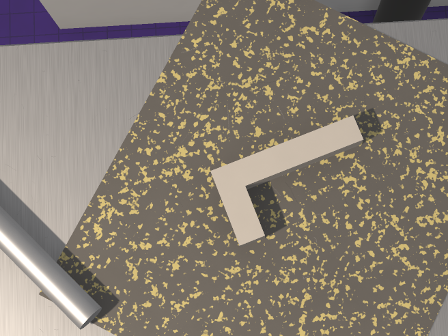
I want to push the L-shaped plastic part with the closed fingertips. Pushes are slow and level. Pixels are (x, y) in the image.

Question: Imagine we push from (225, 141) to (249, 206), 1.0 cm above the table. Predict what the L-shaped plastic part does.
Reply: It slides, and turns counterclockwise by about 30° (seen from above).
